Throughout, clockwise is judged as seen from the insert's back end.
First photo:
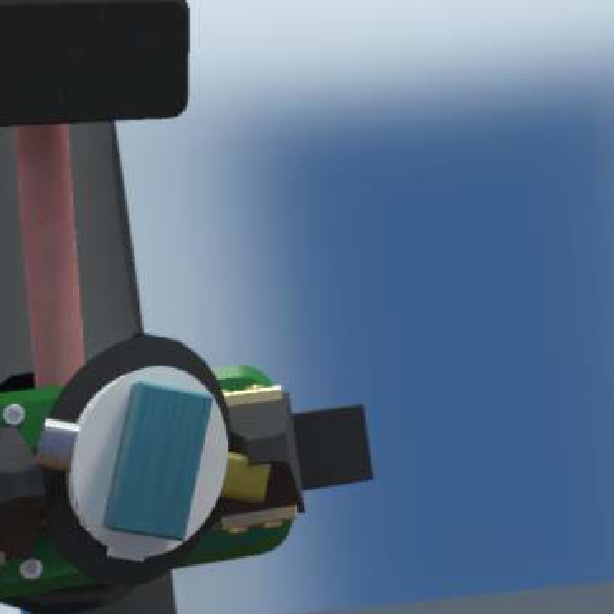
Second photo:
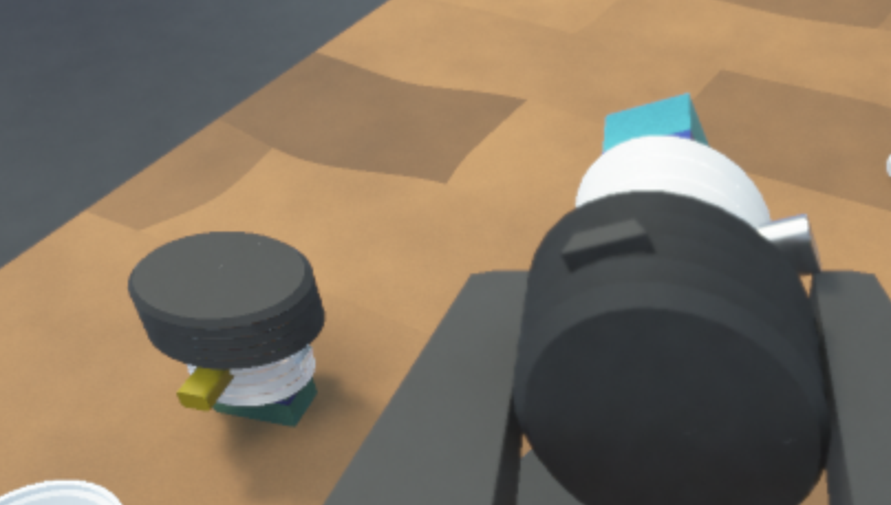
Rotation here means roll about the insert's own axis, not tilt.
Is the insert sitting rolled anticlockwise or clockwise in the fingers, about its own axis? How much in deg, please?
anticlockwise, 18°

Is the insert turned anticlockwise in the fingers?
yes
